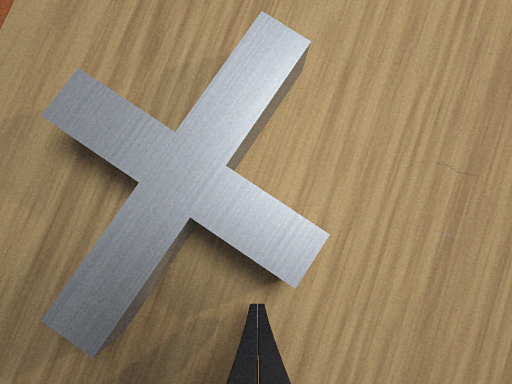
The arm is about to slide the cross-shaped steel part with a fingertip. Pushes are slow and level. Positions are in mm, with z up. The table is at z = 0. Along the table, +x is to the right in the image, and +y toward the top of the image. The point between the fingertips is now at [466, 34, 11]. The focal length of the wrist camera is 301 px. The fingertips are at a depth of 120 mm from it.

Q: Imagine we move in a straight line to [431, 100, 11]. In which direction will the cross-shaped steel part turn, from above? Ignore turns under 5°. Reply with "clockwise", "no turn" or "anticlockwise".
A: no turn
